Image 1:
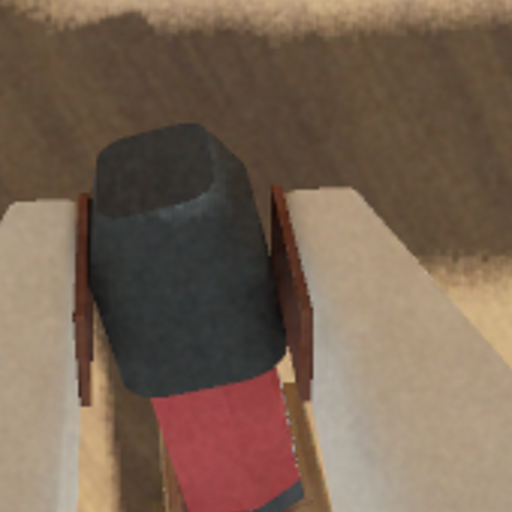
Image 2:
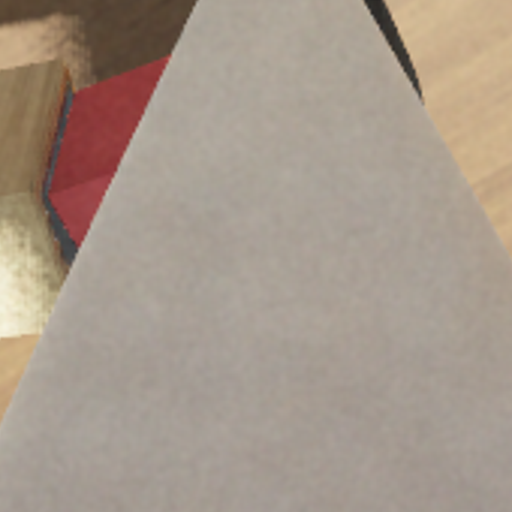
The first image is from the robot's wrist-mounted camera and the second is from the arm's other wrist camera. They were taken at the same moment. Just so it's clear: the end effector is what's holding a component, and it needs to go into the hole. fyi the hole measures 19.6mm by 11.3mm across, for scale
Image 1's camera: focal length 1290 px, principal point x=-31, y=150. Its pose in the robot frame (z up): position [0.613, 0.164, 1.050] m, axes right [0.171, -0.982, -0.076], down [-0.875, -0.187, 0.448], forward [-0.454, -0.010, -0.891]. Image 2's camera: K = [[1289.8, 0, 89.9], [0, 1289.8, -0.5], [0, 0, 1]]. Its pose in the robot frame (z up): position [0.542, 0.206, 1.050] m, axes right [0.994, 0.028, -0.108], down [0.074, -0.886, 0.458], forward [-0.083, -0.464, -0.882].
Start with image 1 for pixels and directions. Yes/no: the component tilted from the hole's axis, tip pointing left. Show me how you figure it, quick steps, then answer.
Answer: Tip at x=239, y=446
30 mm back along its center line: x=163, y=201
If it were straight, that would be at x=226, y=189
The difference has a component of 63.8 px left
At about 10.95 px/mm, that's 63.8 / 10.95 = 5.8 mm
Its tail end leans asin(5.8 / 30) = 11° that way, so its tip points right
Final answer: No
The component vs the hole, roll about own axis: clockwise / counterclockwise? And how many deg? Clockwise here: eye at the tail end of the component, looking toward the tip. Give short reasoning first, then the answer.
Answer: Across its tip, its midline runs from x=187, y=456 to x=292, y=436
Matched to the hole, that would run from x=187, y=457 to x=292, y=435
So it's rolled about 1° clockwise
Final answer: Clockwise, 1°
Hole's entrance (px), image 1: x=238, y=455
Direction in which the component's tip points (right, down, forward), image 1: [0.32, 0.85, 0.41]
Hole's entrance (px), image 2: x=72, y=184
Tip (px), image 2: x=84, y=183
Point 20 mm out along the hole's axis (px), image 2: x=268, y=150
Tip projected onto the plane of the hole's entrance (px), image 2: x=73, y=185
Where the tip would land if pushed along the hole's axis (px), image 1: x=239, y=456
